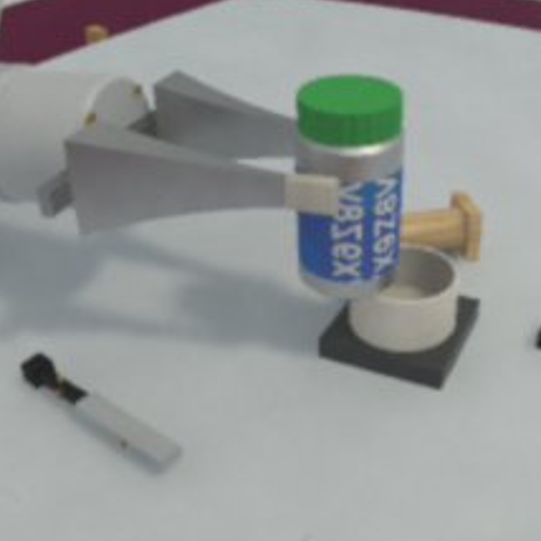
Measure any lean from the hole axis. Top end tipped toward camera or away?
toward
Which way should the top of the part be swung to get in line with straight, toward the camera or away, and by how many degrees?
Away from the camera, 2.7°
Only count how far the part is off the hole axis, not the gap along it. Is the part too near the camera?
Yes
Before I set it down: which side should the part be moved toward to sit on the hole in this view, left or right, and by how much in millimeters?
Right, 21.9 millimeters
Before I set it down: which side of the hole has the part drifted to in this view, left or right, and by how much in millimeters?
Left, 21.9 millimeters
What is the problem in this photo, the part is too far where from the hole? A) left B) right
A
